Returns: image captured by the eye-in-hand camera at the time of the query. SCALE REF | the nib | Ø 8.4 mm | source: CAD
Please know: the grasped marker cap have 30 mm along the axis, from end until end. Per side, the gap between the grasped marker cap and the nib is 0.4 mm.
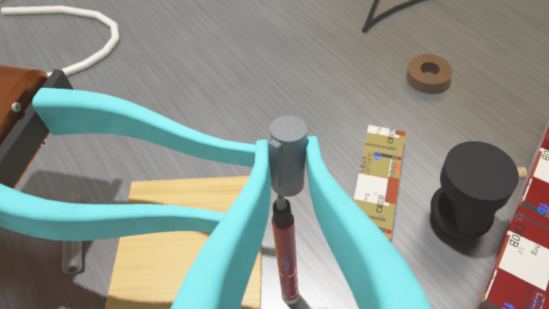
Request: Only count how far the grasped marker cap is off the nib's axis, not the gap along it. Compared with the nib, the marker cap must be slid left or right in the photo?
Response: Left
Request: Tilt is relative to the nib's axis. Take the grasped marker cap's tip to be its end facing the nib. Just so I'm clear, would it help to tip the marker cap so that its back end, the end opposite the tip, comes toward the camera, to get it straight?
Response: Yes
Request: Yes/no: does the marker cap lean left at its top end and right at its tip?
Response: no
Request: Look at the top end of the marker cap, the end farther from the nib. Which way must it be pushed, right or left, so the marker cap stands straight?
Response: Left
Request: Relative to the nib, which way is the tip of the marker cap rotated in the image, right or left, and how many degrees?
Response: Left, 3 degrees
